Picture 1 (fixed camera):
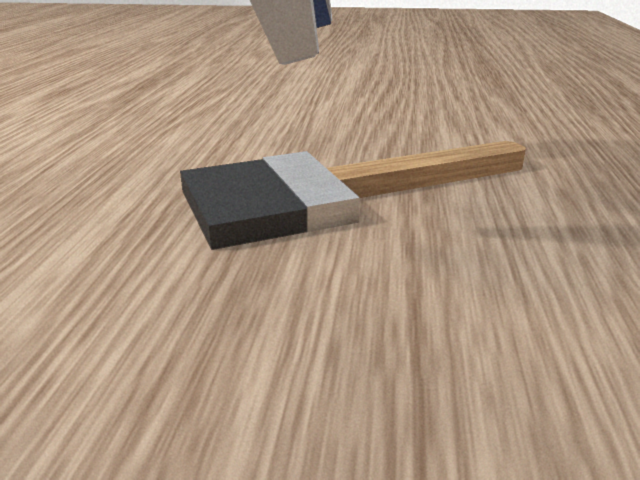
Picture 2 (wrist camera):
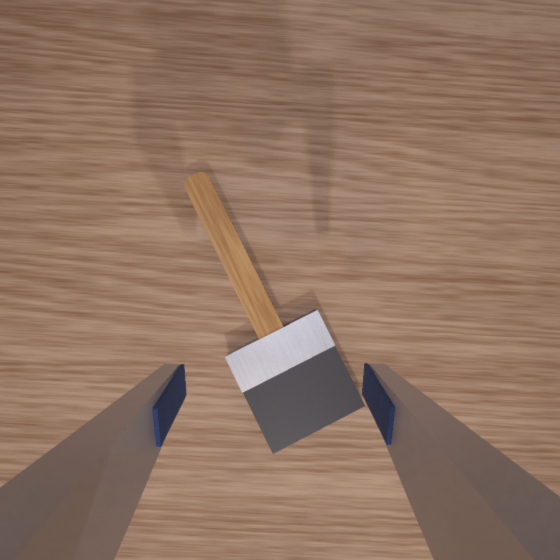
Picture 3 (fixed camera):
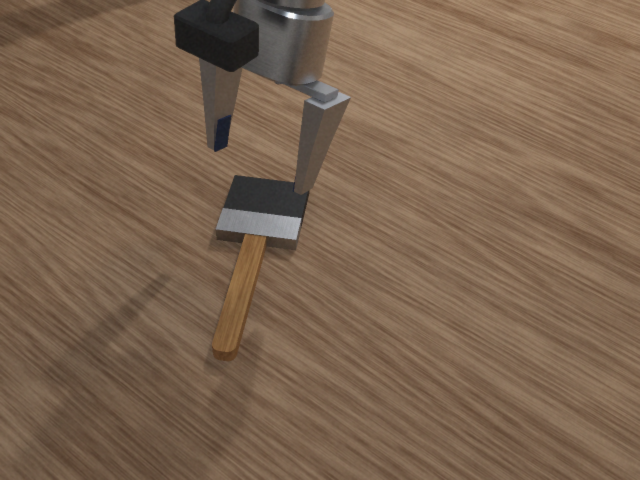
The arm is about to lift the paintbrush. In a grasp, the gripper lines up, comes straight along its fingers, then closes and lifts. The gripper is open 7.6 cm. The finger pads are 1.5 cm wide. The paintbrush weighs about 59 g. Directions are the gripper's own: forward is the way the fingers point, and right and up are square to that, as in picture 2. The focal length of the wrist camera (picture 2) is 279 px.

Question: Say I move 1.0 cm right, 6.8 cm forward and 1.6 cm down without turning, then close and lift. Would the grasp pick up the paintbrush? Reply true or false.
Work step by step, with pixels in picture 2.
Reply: Open fingertips: (233, 343) and (344, 343)
Their height above the table: 0.8 cm
Way in: a finger hits the paintbrush at (230, 358).
Answer: false

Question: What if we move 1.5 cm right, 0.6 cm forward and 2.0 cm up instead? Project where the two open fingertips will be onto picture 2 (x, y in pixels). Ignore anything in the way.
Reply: (221, 330) and (395, 329)

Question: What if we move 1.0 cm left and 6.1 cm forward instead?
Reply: (200, 325) and (318, 325)

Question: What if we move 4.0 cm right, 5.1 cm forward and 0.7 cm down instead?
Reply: (278, 341) and (401, 341)

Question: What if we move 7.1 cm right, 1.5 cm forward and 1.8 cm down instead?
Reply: (341, 394) and (492, 393)

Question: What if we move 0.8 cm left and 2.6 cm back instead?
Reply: (139, 423) and (363, 421)

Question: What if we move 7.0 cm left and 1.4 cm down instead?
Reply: (24, 408) and (200, 407)
